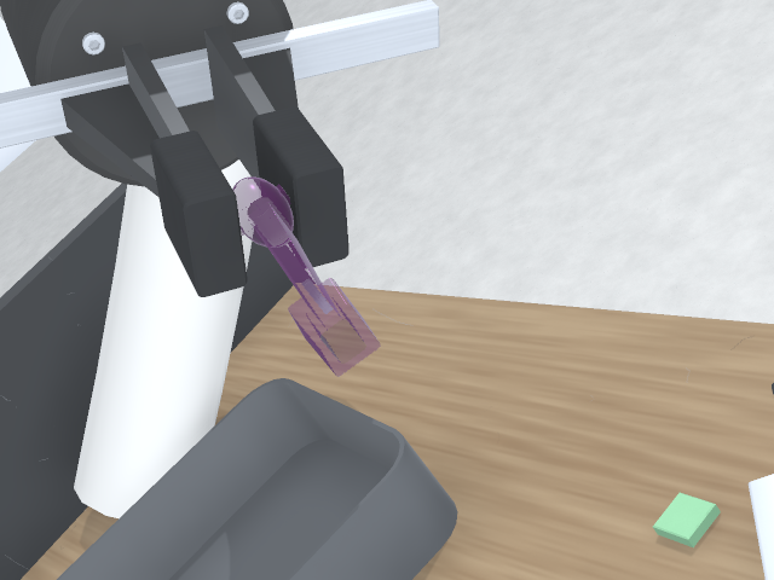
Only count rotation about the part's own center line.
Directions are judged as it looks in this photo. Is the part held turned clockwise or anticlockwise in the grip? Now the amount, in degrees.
anticlockwise, 25.6°
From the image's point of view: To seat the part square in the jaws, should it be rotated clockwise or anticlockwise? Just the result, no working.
clockwise
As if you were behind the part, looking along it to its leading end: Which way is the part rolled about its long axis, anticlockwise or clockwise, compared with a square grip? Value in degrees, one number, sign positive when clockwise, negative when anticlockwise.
25.6
